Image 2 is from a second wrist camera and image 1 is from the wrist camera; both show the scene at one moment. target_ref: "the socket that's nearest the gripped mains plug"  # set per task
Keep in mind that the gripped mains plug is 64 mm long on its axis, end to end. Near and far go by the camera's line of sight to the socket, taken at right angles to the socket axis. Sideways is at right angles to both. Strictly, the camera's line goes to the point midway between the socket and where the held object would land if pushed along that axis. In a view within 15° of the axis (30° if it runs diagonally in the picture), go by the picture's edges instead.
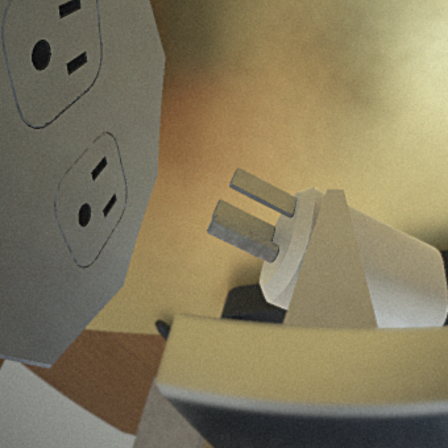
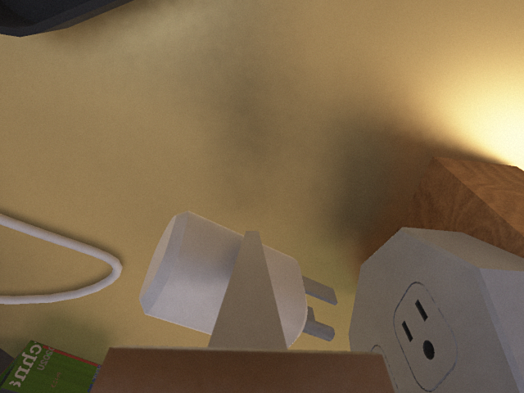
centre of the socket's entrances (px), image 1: (95, 199)
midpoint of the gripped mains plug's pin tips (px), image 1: (217, 206)
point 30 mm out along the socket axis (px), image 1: (201, 221)
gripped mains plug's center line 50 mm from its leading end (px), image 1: (387, 284)
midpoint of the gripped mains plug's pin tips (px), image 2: (327, 319)
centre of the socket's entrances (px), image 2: (420, 333)
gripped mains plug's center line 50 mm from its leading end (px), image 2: (201, 270)
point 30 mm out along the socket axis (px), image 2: (339, 329)
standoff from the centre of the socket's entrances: 32.9 mm
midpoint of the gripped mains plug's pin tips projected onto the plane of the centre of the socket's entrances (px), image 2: (412, 323)
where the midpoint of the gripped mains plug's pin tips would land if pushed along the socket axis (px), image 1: (103, 184)
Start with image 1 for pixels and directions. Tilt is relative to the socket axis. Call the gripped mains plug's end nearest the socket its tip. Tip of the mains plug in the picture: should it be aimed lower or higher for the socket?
lower
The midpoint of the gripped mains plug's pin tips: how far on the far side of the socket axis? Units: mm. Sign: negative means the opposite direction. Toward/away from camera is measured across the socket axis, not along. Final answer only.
2.4
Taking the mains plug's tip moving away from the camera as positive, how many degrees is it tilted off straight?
-18°
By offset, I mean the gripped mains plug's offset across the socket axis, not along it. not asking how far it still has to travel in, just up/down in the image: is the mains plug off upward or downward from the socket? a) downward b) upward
b
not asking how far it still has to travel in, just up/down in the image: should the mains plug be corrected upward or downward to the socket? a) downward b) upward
a
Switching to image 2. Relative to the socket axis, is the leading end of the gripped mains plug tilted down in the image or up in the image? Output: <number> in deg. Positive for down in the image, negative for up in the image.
13
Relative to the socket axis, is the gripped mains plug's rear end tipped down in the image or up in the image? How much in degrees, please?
up, 13 degrees
